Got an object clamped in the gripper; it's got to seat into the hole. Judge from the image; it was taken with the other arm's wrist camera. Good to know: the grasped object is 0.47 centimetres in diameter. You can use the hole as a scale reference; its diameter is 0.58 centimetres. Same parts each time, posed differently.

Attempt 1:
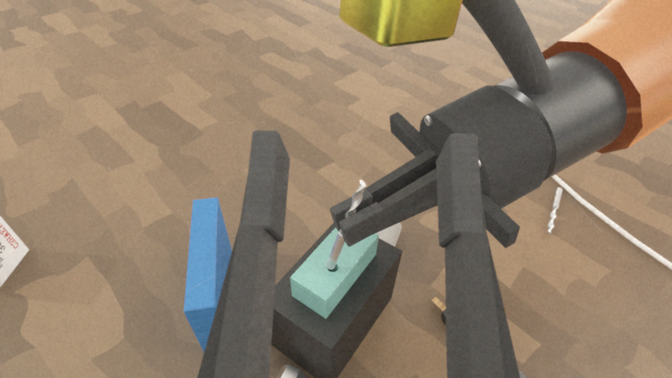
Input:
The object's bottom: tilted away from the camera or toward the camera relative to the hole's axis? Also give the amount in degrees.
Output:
6° toward
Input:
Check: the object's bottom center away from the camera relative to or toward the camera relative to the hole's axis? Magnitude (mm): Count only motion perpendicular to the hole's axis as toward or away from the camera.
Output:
1.5 mm toward
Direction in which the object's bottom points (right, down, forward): [-0.26, 0.75, 0.61]

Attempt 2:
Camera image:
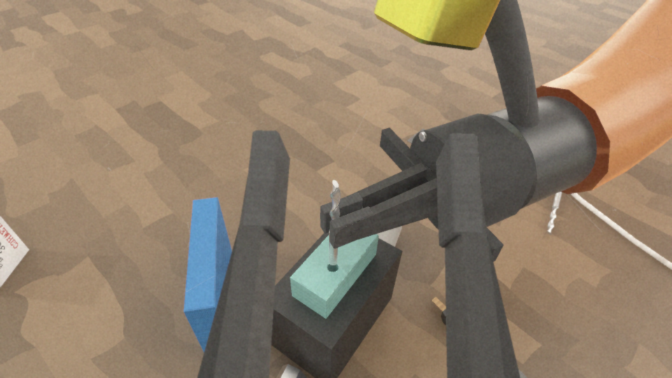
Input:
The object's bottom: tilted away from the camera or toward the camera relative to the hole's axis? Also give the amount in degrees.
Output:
0°
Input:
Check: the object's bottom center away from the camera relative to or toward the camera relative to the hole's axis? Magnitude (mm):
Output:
0.0 mm
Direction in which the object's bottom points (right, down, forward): [-0.02, 0.70, 0.71]

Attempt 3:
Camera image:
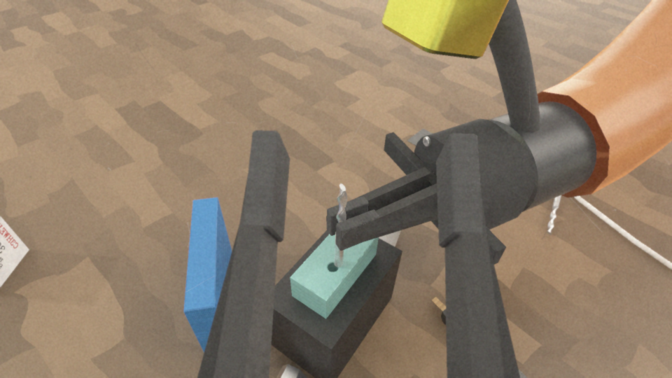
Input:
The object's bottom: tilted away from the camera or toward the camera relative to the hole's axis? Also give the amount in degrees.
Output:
0°
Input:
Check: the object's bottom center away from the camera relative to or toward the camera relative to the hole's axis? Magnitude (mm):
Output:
1.8 mm away
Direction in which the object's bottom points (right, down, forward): [-0.03, 0.71, 0.71]

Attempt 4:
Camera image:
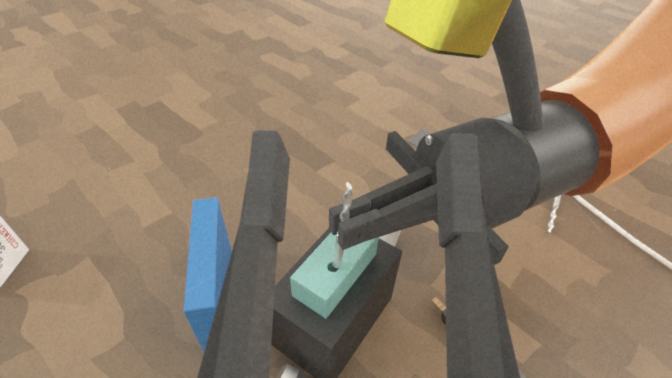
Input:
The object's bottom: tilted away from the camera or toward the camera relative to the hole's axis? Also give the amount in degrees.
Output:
2° toward
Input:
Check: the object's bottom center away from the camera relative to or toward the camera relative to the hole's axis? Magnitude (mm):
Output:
1.0 mm away
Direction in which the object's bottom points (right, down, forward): [-0.09, 0.73, 0.68]

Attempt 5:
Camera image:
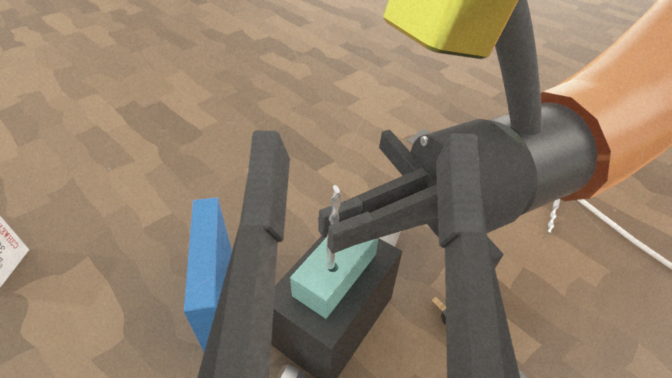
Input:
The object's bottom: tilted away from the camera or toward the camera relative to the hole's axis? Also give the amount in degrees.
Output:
1° away
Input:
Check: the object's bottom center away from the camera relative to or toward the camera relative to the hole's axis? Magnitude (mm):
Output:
3.0 mm toward
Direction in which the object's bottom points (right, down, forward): [-0.06, 0.69, 0.72]

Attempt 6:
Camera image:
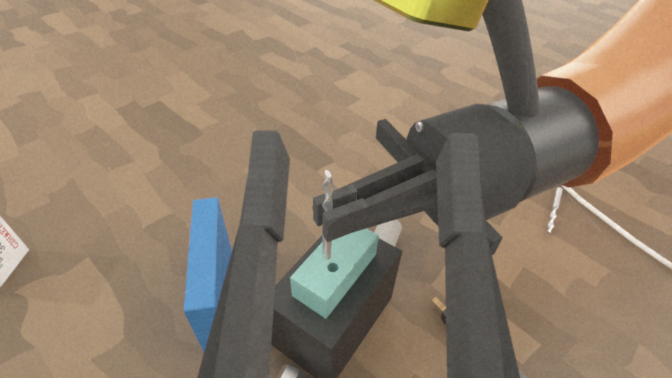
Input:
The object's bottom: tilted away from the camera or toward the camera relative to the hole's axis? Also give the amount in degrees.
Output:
0°
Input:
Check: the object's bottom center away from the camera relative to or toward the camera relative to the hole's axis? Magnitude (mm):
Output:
1.7 mm toward
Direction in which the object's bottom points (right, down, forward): [-0.02, 0.70, 0.71]

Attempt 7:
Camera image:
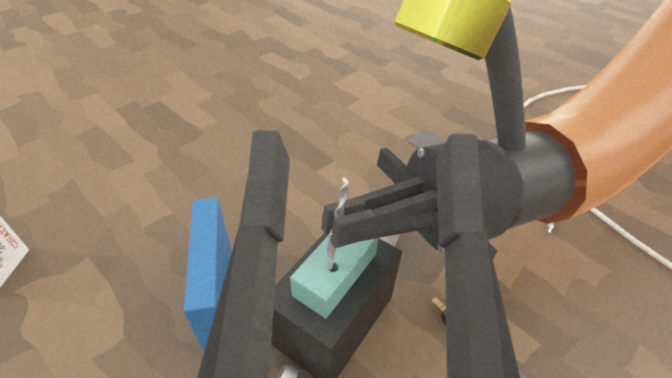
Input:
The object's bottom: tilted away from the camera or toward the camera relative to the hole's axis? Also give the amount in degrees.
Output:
8° toward
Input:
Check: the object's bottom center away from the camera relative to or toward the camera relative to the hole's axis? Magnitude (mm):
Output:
0.4 mm toward
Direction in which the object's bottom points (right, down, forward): [-0.15, 0.78, 0.61]

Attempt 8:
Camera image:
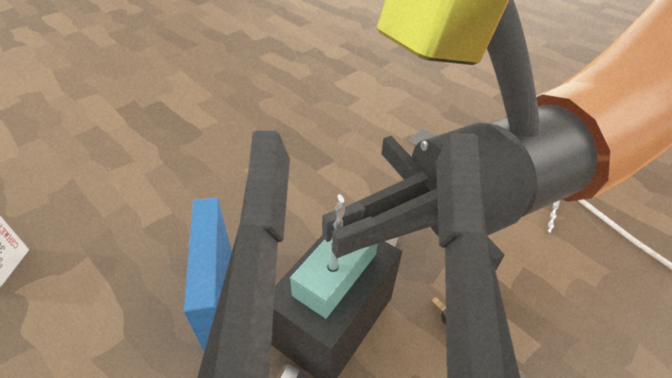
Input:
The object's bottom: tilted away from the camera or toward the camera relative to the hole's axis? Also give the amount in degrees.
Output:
4° away
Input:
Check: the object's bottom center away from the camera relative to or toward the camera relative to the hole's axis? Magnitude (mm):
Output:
0.0 mm
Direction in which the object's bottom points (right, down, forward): [-0.06, 0.64, 0.76]
